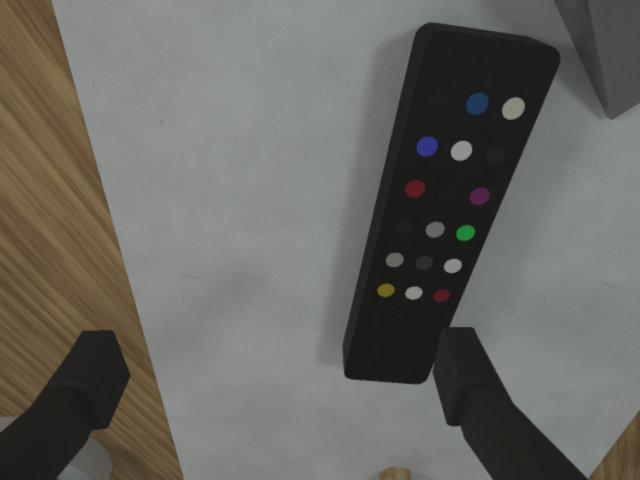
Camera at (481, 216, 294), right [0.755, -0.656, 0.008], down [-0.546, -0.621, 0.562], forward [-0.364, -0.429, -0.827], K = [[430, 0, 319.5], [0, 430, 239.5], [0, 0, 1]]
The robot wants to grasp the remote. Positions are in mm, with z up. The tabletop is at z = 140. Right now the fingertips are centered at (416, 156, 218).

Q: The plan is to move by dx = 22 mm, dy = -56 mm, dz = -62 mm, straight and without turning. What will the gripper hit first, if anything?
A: Nothing
